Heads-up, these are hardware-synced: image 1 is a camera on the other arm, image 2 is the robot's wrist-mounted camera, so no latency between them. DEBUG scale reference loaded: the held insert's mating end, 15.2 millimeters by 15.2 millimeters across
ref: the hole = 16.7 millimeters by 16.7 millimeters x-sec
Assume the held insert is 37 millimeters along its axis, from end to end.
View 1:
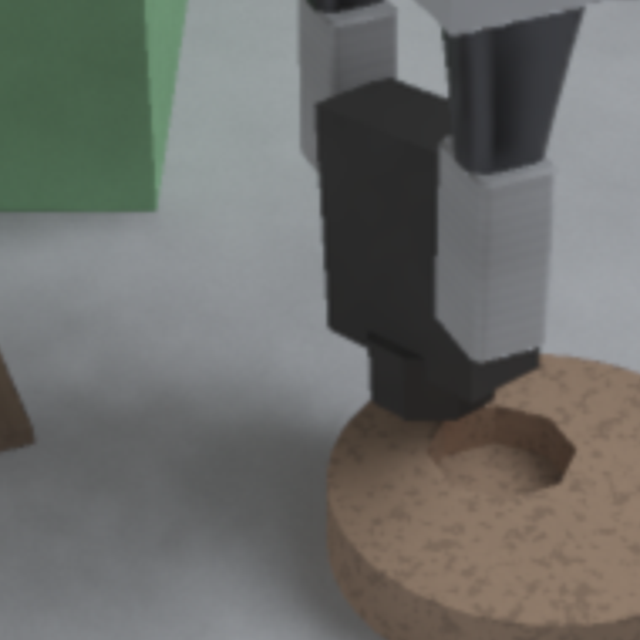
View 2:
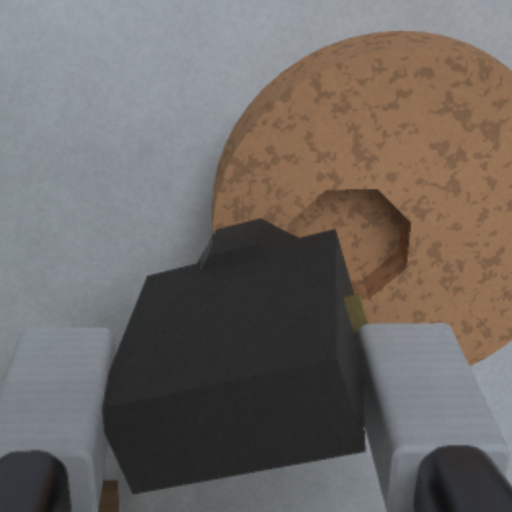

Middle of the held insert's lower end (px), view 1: (433, 390)
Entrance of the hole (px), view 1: (501, 450)
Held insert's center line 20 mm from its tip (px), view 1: (428, 246)
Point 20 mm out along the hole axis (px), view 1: (509, 314)
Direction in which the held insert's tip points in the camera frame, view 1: [0.08, 0.86, 0.50]
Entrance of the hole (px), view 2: (348, 246)
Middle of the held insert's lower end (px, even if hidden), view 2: (255, 270)
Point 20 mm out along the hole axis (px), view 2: (372, 319)
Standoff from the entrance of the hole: 1.1 mm
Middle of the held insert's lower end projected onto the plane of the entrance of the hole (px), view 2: (254, 266)
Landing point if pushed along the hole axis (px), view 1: (433, 397)
